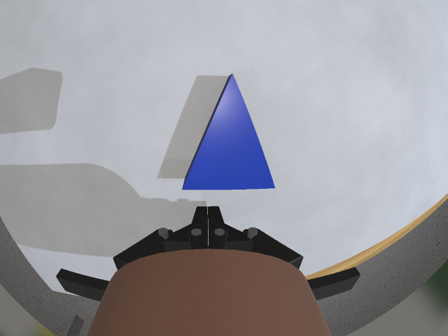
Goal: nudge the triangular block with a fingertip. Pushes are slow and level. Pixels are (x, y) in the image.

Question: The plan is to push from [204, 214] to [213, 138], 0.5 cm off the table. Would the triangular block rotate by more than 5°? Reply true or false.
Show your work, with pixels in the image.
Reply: In the image, it goes mostly up.
The center of mass is at [229, 149].
The push's line passes left of the center of mass.
Pushing up, left of the center of mass, turns it clockwise.
Answer: true
